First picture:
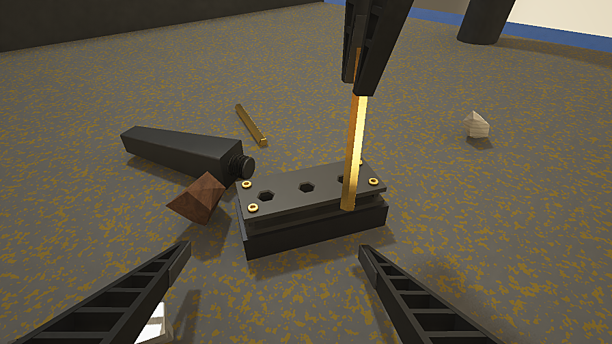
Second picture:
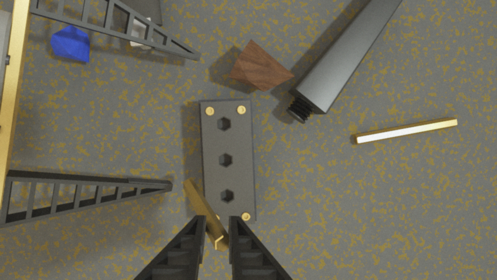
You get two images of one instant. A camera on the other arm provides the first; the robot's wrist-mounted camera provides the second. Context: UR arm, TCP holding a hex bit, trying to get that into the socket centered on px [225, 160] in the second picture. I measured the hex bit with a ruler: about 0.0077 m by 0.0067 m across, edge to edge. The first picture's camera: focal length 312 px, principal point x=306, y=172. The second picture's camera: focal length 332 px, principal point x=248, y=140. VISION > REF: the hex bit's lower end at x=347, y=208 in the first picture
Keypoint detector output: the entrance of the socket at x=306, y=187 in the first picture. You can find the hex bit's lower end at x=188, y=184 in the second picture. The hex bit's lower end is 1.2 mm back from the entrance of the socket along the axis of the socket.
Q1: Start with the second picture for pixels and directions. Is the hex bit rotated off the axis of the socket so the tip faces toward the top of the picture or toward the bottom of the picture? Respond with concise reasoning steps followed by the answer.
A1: Tip at x=188, y=184
50 mm back along its center line: x=208, y=219
If it were straight, that would be at x=176, y=205
The difference has a component of 15.7 px toward the bottom of the picture
At about 2.11 px/mm, that's 15.7 / 2.11 = 7.4 mm
Its back end leans asin(7.4 / 50) = 9° that way, so its tip points toward the top of the picture
Answer: up

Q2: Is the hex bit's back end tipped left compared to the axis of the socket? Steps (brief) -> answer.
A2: Tip at x=188, y=184
50 mm back along its center line: x=208, y=219
If it were straight, that would be at x=176, y=205
The difference has a component of 31.4 px right
At about 2.16 px/mm, that's 31.4 / 2.16 = 14.5 mm
Its back end leans asin(14.5 / 50) = 17° that way, so its tip points left
Answer: no

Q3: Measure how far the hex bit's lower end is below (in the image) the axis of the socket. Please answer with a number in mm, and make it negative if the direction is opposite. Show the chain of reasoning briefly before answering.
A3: Tip at x=188, y=184, socket at x=225, y=160
Gap along the axis ≈ 1.2 mm
Pushed straight in, it lands at x=188, y=183
Its miss has a component of 23.0 px toward the bottom of the picture
Scale that way ≈ 1.61 px/mm
Offset = 23.0 / 1.61 = 14.3 mm
Answer: 14.3

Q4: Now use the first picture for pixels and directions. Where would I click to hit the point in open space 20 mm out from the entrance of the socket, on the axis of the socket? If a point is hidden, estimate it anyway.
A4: x=306, y=156

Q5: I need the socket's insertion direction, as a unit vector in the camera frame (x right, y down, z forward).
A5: [0.00, 0.80, 0.60]

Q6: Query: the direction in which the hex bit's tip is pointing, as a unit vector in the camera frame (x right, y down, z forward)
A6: [-0.06, 0.95, 0.31]

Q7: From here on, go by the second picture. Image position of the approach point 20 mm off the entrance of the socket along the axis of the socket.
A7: x=225, y=164

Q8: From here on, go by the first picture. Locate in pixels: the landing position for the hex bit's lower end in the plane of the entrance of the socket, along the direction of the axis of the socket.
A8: x=346, y=210
